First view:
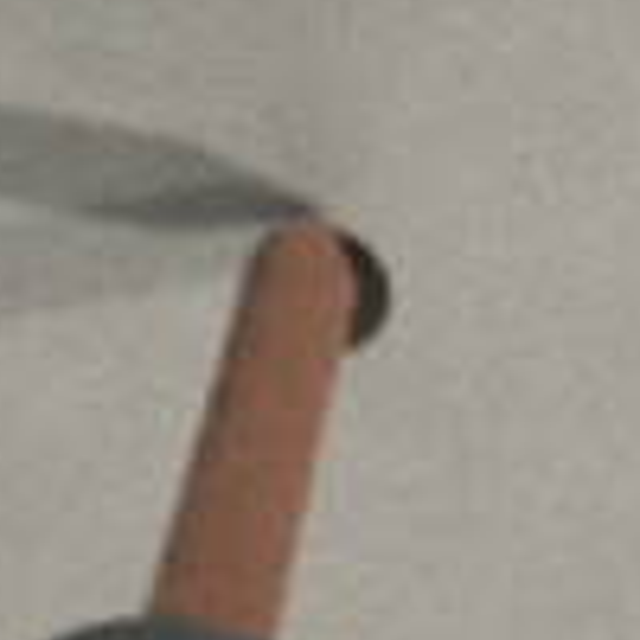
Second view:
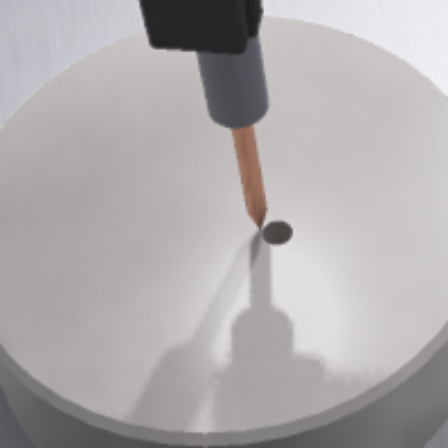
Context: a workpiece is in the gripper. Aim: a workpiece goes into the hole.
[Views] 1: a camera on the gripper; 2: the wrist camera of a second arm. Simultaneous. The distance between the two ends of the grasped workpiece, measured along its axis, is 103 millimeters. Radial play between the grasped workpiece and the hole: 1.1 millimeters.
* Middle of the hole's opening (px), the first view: (314, 291)
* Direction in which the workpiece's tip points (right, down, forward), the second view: [0.09, 0.68, 0.73]
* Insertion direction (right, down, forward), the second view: [0.05, 0.68, 0.73]
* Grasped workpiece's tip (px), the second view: (260, 228)
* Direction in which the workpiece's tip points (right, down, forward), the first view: [-0.01, -0.52, 0.85]
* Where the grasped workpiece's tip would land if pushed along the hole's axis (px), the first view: (319, 212)
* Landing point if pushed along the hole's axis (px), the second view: (260, 228)
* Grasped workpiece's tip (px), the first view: (319, 214)
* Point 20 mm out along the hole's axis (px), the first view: (257, 547)
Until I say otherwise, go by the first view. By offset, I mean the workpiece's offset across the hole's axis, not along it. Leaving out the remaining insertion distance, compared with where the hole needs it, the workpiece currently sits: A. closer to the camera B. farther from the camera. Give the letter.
A
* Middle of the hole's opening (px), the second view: (277, 232)
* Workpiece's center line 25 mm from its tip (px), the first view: (239, 516)
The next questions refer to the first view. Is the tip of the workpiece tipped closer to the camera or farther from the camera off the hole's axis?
Farther
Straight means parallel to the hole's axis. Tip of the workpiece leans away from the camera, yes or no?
Yes
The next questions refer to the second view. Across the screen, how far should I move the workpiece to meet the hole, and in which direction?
4 mm to the right
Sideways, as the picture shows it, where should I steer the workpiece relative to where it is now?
Further right
